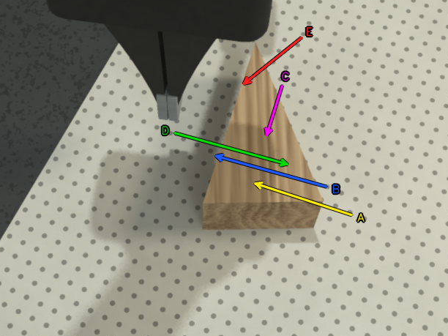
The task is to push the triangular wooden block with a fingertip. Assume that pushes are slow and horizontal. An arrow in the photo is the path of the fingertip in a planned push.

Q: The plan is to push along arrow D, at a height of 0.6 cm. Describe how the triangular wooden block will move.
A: It slides, and turns clockwise by about 30° (seen from above).
